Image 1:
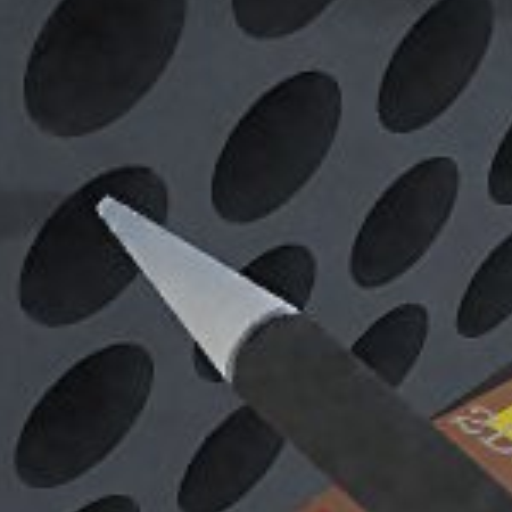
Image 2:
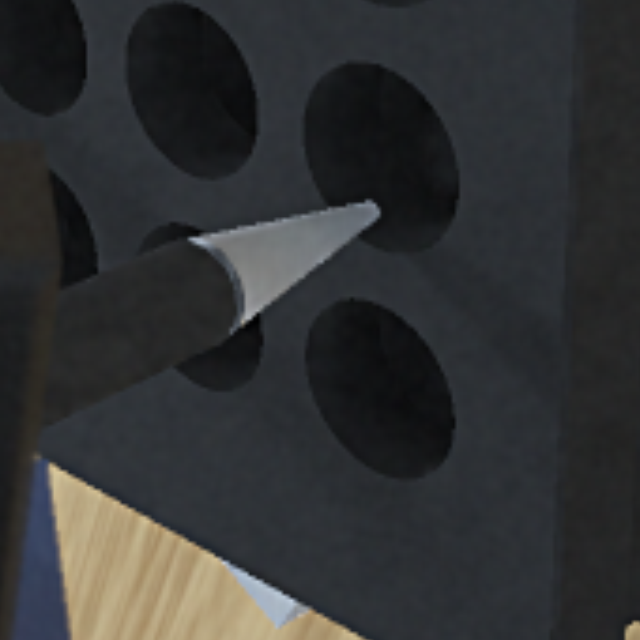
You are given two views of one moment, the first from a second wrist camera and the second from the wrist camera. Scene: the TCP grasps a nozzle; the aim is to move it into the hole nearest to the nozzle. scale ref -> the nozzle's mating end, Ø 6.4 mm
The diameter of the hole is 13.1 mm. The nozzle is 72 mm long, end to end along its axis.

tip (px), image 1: (104, 204)
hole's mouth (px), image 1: (95, 247)
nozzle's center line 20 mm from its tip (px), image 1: (309, 387)
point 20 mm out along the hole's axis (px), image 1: (305, 416)
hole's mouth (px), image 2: (378, 158)
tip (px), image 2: (371, 210)
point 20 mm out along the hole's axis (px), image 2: (152, 262)
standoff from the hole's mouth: 0 mm
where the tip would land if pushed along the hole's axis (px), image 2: (373, 209)
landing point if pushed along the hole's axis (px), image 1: (102, 203)

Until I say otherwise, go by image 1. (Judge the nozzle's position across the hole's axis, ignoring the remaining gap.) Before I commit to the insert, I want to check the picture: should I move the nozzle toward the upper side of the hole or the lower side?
Move it toward the lower side in the picture.

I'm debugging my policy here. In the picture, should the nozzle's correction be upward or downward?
Downward

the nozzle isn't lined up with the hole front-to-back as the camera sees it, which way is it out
forward, toward the camera

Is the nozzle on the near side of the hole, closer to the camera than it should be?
Yes

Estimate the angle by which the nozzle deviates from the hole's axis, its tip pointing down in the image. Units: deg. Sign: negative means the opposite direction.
-2.7

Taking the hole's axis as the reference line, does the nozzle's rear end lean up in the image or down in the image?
down

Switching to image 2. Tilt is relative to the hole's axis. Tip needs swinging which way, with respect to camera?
Toward the camera.

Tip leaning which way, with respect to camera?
Away from the camera.
